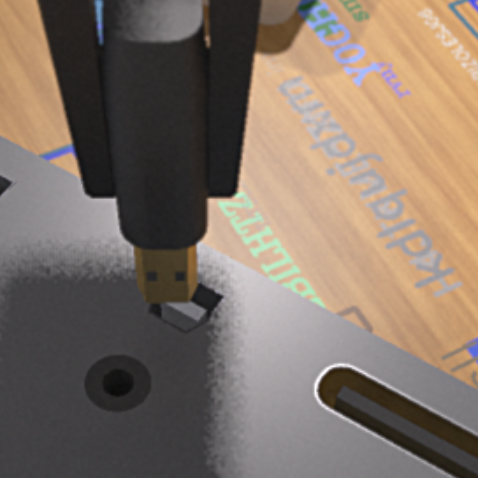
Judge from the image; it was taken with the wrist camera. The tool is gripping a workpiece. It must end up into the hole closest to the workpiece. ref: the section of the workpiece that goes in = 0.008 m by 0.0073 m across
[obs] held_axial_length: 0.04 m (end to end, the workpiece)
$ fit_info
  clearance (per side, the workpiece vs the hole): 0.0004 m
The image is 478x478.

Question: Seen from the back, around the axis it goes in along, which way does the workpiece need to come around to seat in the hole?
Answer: Clockwise
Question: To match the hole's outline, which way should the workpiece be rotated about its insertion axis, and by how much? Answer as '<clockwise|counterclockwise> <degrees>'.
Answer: clockwise 34
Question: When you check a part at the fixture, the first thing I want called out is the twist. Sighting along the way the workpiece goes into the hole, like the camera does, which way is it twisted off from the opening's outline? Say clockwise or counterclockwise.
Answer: counterclockwise
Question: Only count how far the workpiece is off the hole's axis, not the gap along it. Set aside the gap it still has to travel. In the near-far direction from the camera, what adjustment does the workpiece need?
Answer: Move it farther from the camera.
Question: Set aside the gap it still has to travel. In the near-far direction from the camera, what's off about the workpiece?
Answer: It's too near the camera.
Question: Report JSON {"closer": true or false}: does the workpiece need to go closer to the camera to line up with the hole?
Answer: {"closer": false}
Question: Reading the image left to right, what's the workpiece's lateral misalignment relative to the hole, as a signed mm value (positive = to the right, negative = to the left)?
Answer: -2.1 mm
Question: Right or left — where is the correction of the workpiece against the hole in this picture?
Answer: Right
